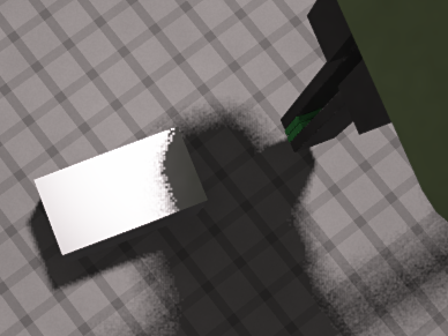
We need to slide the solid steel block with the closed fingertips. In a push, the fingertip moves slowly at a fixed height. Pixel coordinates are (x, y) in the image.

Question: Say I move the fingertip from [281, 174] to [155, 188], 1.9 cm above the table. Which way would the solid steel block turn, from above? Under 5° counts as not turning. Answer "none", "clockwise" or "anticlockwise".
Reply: none
